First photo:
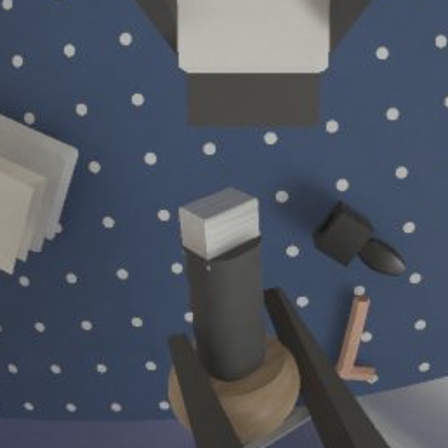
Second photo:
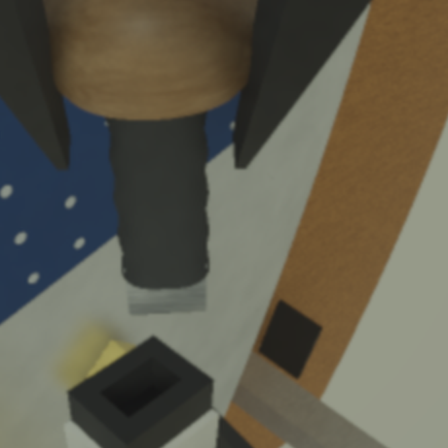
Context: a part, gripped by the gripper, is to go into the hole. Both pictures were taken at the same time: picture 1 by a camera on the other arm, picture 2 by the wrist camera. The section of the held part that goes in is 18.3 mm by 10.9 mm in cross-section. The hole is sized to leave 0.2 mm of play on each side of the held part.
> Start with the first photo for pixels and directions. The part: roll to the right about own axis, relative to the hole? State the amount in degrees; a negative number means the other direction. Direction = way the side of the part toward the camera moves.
42.9
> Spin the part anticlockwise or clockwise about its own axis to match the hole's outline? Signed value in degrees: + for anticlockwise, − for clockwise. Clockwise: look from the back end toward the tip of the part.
42.9
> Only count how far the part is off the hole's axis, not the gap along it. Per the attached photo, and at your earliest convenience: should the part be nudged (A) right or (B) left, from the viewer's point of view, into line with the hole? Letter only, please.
A
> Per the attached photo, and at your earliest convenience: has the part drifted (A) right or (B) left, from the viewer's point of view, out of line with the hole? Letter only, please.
B
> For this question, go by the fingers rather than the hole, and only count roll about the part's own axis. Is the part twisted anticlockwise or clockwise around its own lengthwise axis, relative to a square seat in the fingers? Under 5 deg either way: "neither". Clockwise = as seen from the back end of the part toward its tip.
neither
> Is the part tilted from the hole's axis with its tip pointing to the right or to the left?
Left
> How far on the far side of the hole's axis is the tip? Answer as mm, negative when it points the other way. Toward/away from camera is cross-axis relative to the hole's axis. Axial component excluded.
0.5
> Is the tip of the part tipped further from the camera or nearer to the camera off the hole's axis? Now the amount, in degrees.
1.4 deg nearer
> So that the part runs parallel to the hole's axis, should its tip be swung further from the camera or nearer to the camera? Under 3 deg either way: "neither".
neither
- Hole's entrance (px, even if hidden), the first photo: (253, 113)
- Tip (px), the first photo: (218, 202)
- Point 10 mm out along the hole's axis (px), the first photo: (253, 150)
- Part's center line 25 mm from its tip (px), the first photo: (224, 279)
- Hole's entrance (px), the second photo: (141, 386)
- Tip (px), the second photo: (167, 298)
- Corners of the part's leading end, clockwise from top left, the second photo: (132, 285), (202, 282), (204, 311), (131, 315)
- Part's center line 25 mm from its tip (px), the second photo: (162, 214)
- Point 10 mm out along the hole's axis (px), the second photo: (140, 360)
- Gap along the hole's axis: 25.1 mm
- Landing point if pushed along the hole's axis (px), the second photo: (166, 367)
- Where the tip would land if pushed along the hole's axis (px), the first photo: (216, 112)
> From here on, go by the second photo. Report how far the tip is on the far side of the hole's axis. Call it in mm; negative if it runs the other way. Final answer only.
6.5
